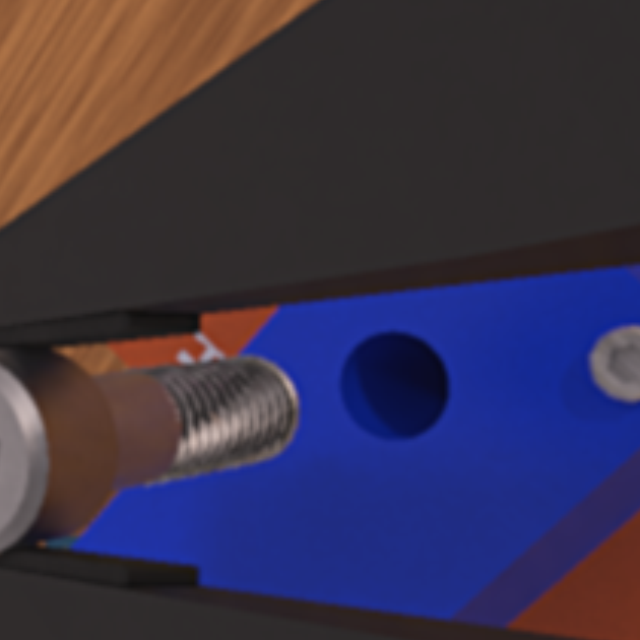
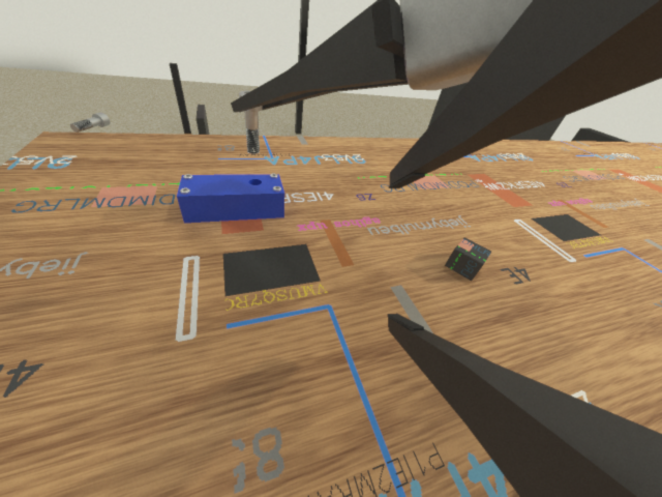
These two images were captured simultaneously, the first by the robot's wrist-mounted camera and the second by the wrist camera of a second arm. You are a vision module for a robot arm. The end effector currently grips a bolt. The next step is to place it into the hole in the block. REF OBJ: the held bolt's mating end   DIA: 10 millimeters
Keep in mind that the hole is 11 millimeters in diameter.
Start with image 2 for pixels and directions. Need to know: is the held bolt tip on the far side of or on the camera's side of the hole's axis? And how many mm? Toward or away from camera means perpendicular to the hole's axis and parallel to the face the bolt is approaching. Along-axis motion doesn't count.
0.0 mm
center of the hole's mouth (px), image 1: [393, 386]
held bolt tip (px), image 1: [250, 409]
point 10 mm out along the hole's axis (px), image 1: [342, 394]
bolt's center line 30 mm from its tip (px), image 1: [47, 441]
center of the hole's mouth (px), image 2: [255, 182]
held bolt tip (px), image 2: [253, 151]
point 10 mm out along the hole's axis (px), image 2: [254, 171]
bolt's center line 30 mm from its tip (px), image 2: [251, 111]
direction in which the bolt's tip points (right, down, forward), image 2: [-0.13, 0.75, 0.65]
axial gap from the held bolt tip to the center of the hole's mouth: 26.6 mm
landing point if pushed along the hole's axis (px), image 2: [255, 182]
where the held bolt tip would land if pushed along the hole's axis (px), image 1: [393, 386]

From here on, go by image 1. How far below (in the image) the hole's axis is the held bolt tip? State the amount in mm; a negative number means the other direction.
0.0

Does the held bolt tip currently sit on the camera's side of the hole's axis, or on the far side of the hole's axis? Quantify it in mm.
0.0 mm
